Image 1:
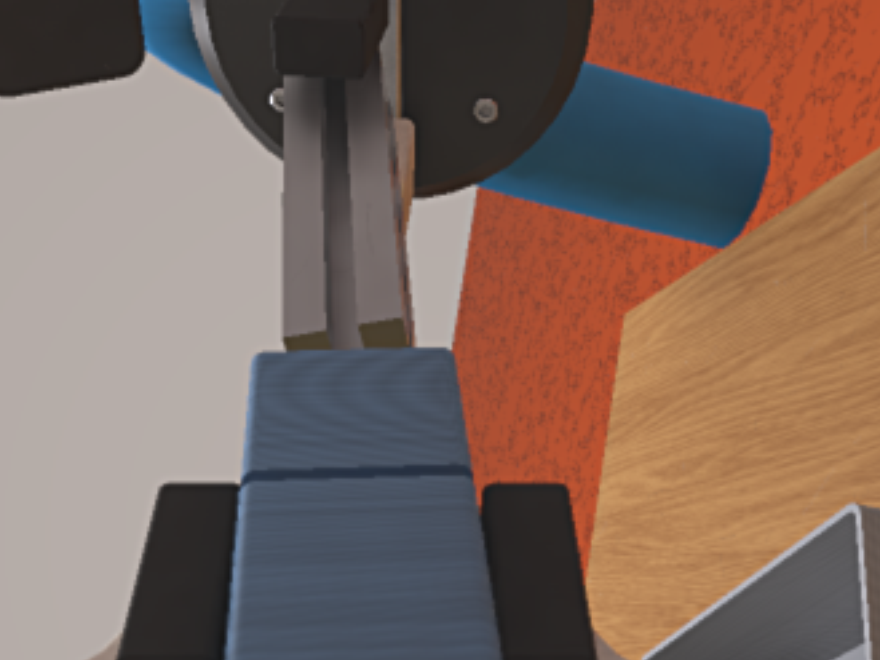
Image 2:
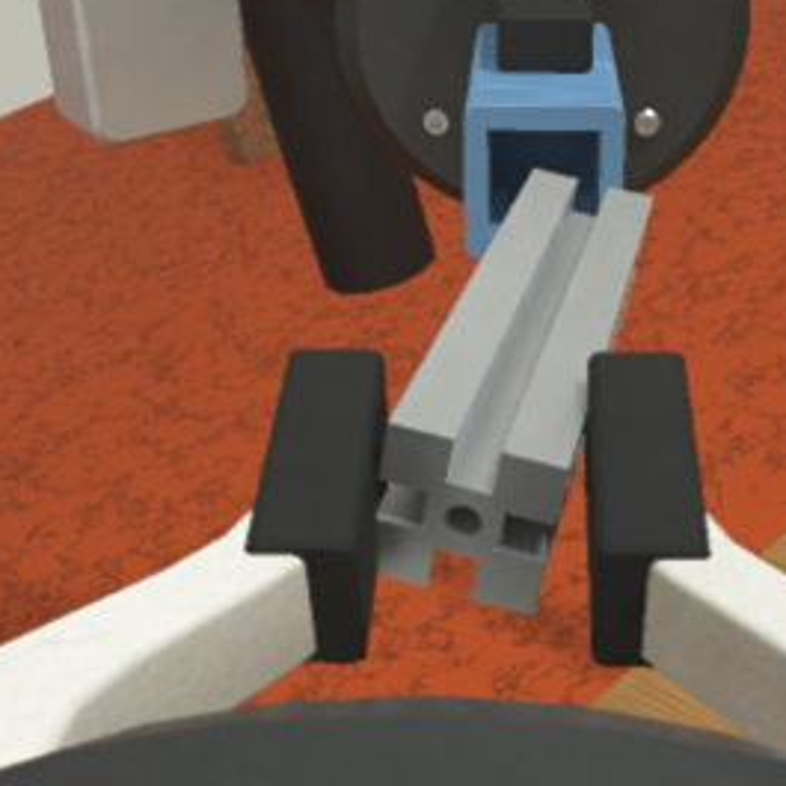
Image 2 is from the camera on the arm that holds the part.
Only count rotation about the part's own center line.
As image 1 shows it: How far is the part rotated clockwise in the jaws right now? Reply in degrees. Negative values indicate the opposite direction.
-10
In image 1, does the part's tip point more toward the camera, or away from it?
Toward
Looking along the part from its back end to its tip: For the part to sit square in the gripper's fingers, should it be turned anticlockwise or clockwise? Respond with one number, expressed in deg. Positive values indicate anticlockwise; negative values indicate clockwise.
10
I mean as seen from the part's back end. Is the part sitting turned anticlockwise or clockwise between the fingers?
Clockwise
